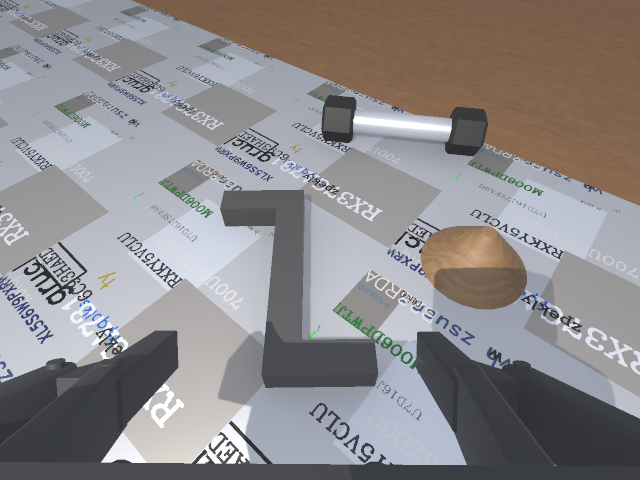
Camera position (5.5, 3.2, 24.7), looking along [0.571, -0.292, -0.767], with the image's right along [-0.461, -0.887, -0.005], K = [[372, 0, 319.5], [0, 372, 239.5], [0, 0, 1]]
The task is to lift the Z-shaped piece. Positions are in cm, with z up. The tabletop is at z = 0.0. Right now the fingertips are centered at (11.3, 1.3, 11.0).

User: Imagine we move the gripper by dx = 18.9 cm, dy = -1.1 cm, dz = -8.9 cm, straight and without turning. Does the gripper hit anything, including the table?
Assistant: Yes

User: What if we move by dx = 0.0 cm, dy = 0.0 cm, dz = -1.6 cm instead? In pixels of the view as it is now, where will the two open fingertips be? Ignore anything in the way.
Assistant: (189, 365) and (409, 366)

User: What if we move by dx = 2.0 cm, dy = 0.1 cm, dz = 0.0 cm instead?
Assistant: (162, 309) and (383, 310)

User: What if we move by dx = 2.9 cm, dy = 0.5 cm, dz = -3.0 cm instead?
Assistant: (171, 329) and (360, 330)

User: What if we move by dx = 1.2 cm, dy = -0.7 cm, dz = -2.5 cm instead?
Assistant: (203, 343) and (402, 344)

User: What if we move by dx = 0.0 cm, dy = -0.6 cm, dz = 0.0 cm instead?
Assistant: (193, 342) and (429, 343)

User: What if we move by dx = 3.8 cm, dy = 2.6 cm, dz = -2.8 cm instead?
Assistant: (120, 330) and (312, 331)

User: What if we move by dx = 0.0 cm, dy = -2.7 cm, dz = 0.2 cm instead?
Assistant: (243, 317) and (472, 318)

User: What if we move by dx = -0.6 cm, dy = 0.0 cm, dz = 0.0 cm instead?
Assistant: (182, 364) and (427, 365)
